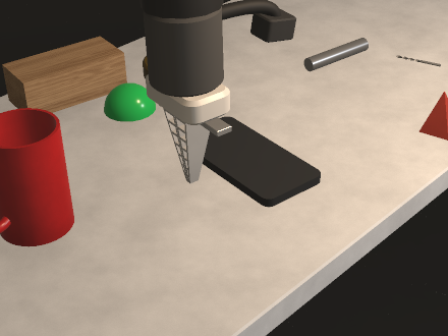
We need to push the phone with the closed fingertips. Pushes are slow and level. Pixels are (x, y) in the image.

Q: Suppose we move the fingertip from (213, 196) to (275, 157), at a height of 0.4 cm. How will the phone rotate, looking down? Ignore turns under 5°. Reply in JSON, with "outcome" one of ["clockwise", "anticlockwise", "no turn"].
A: {"outcome": "anticlockwise"}
